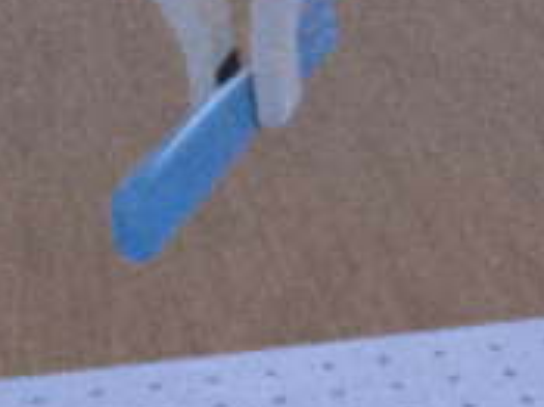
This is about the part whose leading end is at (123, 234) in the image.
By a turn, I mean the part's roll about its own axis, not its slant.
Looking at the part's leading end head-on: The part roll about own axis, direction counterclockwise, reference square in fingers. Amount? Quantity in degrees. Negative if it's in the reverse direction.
7
